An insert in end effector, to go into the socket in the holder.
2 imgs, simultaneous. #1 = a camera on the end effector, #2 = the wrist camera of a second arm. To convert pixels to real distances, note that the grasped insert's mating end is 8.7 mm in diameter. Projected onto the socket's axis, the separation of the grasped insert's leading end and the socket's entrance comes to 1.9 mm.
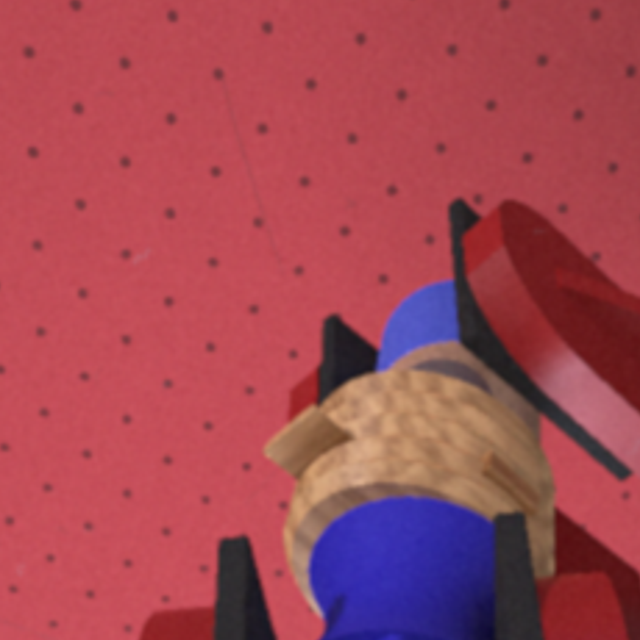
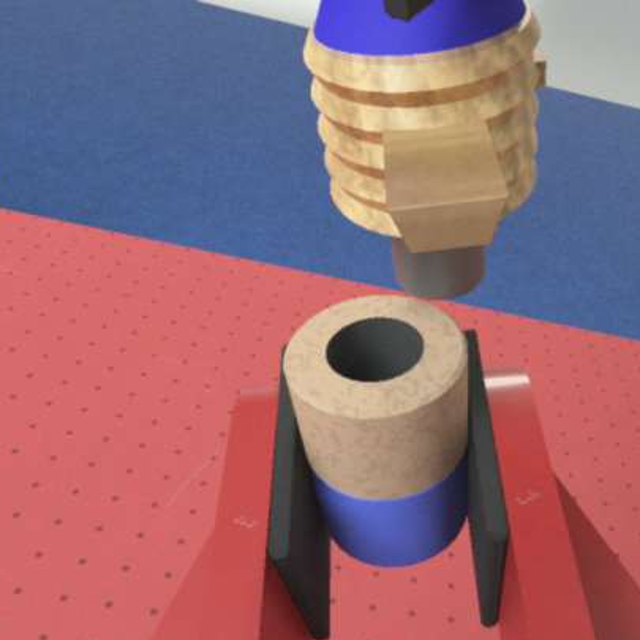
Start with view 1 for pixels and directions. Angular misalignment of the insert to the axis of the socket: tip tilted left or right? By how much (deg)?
right, 2°

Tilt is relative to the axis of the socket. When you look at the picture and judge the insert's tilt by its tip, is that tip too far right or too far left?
The tip is too far right.

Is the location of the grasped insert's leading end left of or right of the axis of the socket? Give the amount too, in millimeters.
left, 1 mm

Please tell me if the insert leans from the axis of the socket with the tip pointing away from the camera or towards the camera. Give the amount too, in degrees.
towards, 2°

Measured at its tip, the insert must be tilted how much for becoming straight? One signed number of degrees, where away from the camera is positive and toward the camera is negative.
+2°

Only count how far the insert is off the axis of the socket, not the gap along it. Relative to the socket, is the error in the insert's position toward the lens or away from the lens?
Toward the lens

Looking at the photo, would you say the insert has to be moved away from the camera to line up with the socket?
Yes

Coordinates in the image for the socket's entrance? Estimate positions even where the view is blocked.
[449, 488]

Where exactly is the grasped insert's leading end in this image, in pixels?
[442, 401]

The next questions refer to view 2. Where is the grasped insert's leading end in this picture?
[441, 274]

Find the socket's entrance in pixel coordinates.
[374, 348]

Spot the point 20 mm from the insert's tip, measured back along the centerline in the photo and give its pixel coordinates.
[422, 56]

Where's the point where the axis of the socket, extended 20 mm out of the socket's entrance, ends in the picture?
[345, 131]

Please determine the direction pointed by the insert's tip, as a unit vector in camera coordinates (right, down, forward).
[0.10, 0.70, 0.70]

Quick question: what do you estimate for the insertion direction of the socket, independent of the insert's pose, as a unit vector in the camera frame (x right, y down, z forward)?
[0.06, 0.71, 0.70]

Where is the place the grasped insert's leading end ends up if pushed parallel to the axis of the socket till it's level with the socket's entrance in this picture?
[441, 290]

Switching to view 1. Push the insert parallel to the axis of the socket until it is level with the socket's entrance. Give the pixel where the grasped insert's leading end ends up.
[443, 389]
